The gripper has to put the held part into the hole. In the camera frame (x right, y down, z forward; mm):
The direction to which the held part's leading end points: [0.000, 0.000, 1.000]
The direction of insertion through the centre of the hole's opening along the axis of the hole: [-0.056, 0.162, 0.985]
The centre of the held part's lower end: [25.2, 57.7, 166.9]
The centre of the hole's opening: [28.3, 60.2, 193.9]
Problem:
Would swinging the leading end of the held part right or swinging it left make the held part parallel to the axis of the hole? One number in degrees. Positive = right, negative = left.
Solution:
-3
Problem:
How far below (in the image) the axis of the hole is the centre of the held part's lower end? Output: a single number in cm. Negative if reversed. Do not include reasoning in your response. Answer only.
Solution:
0.19
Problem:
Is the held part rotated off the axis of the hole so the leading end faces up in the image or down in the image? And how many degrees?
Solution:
up, 9°
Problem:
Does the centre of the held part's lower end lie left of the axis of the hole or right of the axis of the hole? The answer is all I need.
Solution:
left
